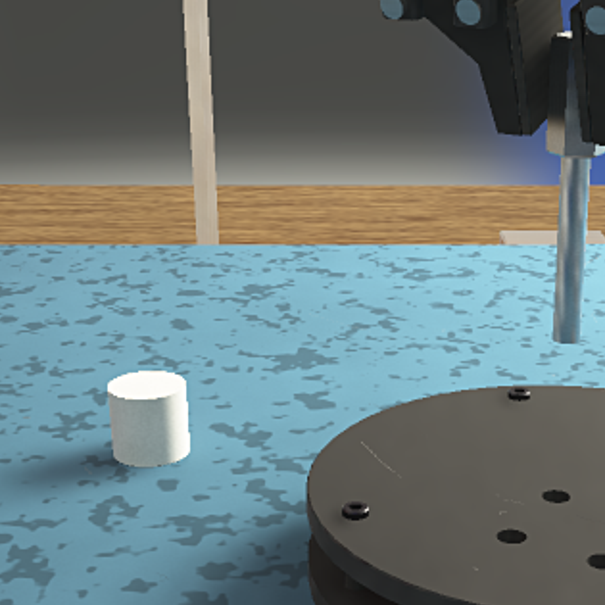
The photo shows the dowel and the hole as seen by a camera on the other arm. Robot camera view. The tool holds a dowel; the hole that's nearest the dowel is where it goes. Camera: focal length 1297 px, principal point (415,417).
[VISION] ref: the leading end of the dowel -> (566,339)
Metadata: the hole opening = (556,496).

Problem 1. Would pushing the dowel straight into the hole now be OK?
Yes. It's lined up and straight, so push it straight in.

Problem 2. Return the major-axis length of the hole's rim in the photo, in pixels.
29

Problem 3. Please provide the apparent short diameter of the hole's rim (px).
13

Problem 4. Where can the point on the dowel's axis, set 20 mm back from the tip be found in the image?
(571,235)

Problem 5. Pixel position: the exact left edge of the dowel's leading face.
(552,338)

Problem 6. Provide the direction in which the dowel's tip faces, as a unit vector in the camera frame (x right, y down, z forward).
[-0.01, 0.92, 0.39]

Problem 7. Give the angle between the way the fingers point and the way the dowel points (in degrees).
19

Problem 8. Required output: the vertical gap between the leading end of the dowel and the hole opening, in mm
33.1

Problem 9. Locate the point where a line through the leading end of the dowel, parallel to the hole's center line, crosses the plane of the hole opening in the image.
(556,496)

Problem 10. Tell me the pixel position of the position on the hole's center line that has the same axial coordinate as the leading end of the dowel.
(565,339)

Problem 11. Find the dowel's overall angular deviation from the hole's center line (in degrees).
0
